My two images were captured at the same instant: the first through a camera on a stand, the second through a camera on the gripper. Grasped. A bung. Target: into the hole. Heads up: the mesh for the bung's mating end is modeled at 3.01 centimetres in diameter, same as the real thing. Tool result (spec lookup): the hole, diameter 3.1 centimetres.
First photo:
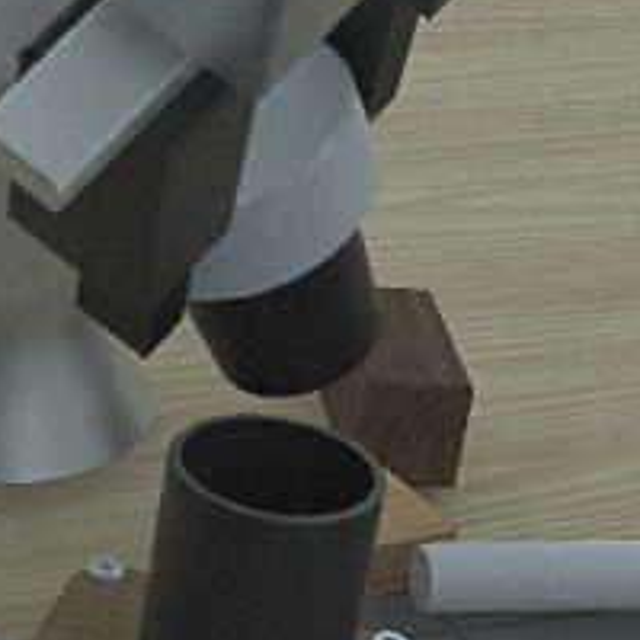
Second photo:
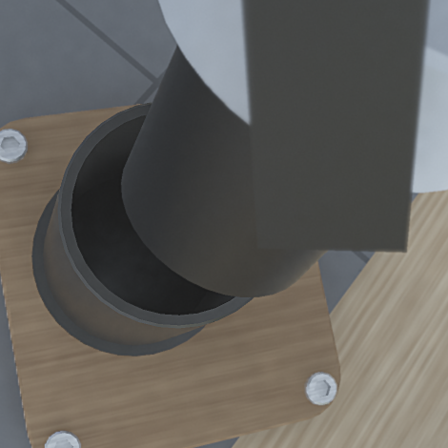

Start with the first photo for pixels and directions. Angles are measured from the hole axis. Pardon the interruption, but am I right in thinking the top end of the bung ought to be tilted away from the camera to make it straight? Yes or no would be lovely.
Yes
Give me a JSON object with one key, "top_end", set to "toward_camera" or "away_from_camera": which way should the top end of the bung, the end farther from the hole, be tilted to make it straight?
{"top_end": "away_from_camera"}
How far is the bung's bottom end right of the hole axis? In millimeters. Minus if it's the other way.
-1
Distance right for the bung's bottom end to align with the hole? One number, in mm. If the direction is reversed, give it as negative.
1
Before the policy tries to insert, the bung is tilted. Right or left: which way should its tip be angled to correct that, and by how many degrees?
Left, 22 degrees
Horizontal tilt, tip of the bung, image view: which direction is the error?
Right
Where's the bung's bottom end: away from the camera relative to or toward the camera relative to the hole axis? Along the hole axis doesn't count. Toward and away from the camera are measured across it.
Away
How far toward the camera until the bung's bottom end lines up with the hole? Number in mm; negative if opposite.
4
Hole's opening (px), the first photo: [277, 465]
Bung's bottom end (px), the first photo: [298, 332]
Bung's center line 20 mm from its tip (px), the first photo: [261, 243]
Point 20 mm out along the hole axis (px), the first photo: [297, 352]
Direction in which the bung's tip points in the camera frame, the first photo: [0.30, 0.68, 0.67]
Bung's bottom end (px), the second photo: [220, 210]
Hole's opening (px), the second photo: [177, 211]
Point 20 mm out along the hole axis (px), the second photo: [204, 183]
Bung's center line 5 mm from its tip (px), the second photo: [237, 186]
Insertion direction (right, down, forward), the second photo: [-0.31, 0.19, 0.93]
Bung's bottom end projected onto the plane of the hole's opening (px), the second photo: [189, 236]
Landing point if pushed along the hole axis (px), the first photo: [276, 452]
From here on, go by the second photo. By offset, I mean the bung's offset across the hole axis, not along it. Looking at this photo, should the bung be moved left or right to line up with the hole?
It should be moved left.
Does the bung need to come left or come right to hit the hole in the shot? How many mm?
Left, 2 mm
